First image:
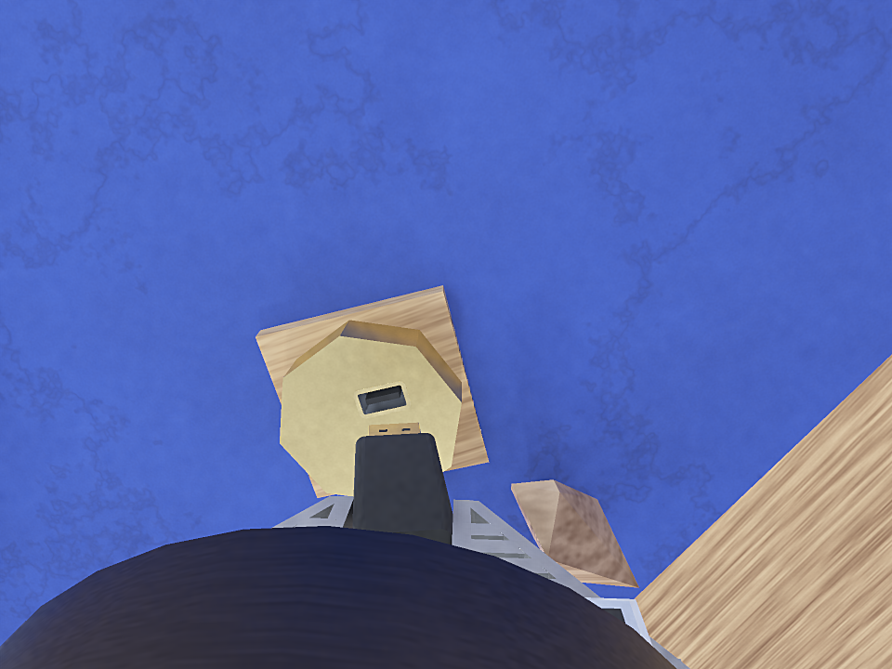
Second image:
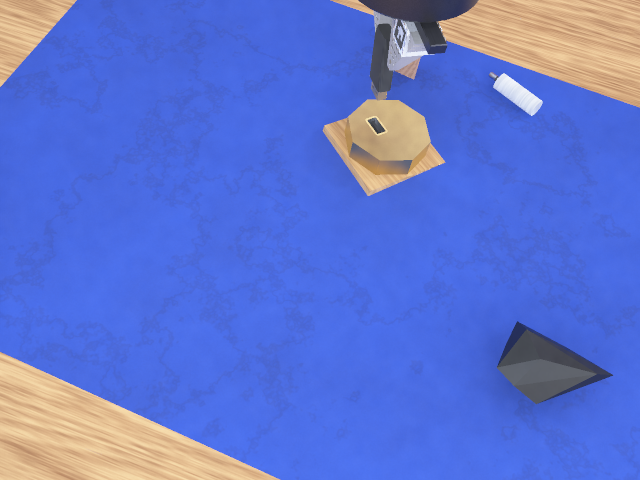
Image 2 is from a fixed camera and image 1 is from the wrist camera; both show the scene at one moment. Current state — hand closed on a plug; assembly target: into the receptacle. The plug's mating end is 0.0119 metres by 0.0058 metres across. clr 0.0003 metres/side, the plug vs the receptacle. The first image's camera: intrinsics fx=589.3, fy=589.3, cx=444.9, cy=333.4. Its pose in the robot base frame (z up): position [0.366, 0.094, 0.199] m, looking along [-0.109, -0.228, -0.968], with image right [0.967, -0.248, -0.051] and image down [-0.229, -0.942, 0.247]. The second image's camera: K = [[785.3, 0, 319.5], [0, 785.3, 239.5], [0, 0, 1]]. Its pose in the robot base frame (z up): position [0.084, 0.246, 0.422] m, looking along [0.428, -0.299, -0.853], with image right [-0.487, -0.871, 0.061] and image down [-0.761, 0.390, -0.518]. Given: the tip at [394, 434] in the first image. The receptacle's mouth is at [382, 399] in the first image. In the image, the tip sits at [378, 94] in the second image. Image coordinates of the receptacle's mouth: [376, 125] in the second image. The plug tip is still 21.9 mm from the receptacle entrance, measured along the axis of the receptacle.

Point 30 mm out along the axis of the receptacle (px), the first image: [364, 457]
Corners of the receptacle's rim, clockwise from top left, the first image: [357, 394], [400, 384], [407, 405], [363, 414]
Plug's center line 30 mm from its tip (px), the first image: [401, 505]
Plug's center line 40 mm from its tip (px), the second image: [386, 36]
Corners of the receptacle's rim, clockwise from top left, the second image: [366, 120], [375, 117], [386, 131], [377, 134]
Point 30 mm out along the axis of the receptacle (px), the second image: [386, 91]
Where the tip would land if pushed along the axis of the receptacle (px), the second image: [371, 118]
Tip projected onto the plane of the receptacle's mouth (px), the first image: [403, 395]
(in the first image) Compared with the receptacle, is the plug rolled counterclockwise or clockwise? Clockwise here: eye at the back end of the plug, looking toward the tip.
Clockwise
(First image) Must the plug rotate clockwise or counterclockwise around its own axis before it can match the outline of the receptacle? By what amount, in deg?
Counterclockwise, 15 degrees
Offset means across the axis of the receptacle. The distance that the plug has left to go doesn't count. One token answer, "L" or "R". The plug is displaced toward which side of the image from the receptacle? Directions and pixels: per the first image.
R
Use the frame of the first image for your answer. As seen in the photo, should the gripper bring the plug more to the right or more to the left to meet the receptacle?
It should bring it more to the left.
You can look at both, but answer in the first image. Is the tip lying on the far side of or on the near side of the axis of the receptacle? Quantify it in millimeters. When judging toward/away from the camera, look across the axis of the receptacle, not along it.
Near side, 3 mm
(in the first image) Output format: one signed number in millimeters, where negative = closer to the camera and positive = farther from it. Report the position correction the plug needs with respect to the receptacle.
3
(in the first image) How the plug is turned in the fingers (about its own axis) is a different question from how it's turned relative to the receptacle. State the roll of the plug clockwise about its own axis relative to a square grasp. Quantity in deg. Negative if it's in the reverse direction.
-1
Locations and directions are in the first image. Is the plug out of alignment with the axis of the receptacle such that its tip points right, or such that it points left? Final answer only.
Left
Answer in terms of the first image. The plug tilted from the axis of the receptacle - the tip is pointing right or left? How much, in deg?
Left, 8 degrees
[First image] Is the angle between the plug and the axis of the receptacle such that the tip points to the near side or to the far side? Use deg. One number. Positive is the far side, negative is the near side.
5
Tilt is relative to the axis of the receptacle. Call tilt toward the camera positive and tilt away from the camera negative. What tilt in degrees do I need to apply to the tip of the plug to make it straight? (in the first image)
+5°
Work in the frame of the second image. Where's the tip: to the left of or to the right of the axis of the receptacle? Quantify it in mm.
Left, 4 mm
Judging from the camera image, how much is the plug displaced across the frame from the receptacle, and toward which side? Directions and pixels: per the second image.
4 mm toward the left
